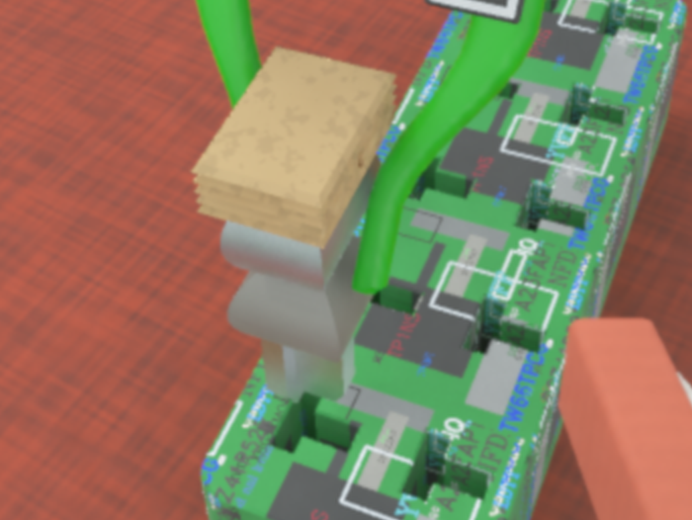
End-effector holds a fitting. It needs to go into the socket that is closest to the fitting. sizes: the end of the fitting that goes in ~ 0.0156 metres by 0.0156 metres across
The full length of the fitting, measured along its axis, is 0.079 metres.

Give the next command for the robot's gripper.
It's lined up and straight, so guide it straight in.

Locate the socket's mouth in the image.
[319, 426]

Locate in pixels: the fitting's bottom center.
[316, 386]

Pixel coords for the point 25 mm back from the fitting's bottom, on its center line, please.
[310, 312]

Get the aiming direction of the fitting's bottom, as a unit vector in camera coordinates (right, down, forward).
[0.08, 0.73, 0.68]

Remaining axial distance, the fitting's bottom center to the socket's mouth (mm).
14.9 mm

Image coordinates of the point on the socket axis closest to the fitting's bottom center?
[316, 386]

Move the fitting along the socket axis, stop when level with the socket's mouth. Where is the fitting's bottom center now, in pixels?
[319, 426]
